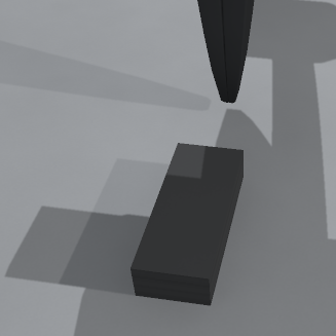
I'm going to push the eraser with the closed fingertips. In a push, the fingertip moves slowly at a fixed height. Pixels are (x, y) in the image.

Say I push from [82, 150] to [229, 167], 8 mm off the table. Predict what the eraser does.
It slides, and turns clockwise by about 30° (seen from above).
